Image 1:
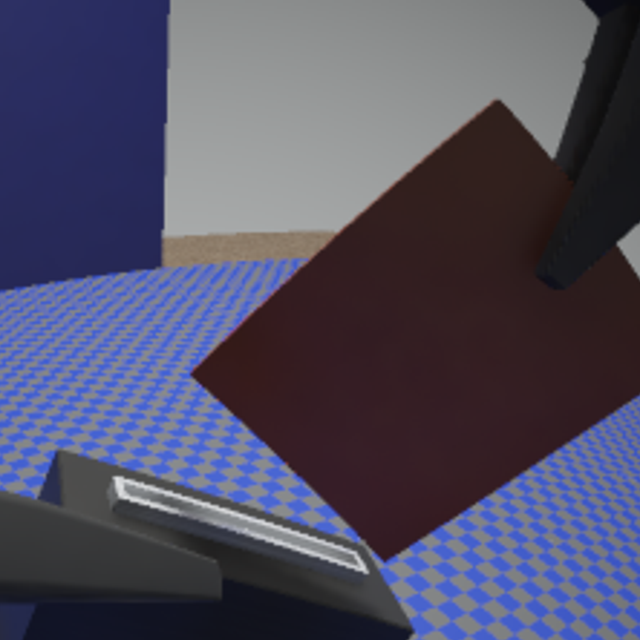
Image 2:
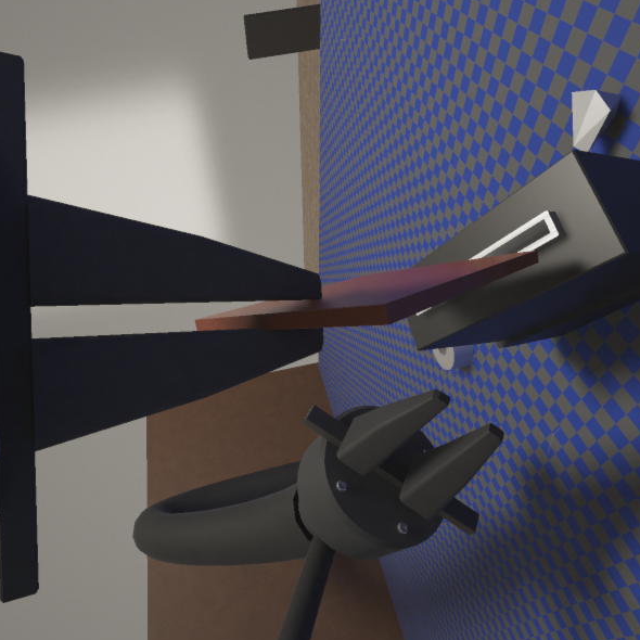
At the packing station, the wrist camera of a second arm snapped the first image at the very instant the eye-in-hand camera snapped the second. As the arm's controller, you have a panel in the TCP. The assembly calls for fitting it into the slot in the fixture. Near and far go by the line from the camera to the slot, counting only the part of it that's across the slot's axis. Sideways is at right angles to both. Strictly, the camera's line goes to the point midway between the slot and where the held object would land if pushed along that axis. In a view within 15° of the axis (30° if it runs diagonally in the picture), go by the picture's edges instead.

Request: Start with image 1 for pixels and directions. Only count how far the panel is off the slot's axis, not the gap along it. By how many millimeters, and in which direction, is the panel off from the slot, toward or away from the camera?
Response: 1.1 mm away from the camera
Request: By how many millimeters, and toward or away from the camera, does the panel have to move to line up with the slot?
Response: 1.1 mm toward the camera.
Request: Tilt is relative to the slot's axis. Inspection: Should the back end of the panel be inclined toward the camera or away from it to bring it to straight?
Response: The back end should be inclined 7° away from the camera.
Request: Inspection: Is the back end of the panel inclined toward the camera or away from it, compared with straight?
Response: The back end is inclined 7° toward the camera.
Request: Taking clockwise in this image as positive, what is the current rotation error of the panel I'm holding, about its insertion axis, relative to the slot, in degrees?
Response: +21°
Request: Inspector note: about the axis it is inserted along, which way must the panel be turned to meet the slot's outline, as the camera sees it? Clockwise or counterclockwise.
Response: counterclockwise
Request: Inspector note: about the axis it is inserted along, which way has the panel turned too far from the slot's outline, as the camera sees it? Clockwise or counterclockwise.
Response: clockwise
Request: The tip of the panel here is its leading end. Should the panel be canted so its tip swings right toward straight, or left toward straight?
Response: Right
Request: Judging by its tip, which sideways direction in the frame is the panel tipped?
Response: Left
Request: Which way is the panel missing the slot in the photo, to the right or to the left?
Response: It's missing it to the right.
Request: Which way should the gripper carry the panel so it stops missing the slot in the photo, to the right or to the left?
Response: It should carry it to the left.
